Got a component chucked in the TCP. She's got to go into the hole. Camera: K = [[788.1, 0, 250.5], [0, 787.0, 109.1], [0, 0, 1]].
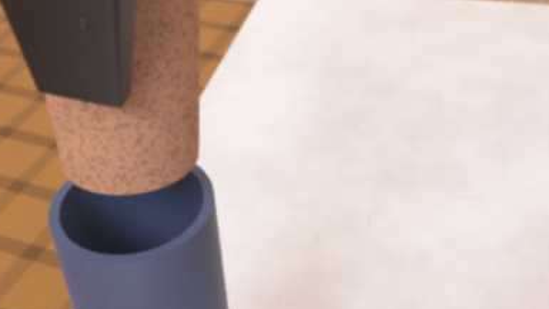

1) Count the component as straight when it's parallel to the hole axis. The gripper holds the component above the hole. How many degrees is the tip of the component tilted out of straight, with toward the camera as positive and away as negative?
+6°
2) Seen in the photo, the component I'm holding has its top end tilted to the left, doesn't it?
No
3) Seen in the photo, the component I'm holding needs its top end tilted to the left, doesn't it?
Yes
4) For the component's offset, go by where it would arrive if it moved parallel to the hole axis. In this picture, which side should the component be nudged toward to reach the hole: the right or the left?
It should be nudged toward the left.
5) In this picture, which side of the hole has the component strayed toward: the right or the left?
It has strayed toward the right.
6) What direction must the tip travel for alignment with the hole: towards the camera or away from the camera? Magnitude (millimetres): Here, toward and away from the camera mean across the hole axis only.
Away, 1.0 mm
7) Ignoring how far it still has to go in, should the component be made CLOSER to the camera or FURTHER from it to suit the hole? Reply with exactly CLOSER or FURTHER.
FURTHER
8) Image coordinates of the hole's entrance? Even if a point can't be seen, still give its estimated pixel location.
(131, 202)
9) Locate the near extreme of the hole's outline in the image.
(141, 252)
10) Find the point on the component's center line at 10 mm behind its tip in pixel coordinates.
(126, 109)
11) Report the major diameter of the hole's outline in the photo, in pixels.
146 px
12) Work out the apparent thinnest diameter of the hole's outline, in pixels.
94 px
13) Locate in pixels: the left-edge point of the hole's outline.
(59, 217)
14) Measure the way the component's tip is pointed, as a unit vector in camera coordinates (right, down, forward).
[0.02, 0.88, 0.48]
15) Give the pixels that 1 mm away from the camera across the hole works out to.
3.3
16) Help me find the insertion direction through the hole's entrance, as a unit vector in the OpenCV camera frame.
[0.06, 0.81, 0.58]
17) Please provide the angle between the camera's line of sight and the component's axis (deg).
58°
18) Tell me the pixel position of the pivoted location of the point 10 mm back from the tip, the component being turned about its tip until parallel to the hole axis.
(123, 112)
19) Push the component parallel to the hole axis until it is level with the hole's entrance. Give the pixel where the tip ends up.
(140, 203)
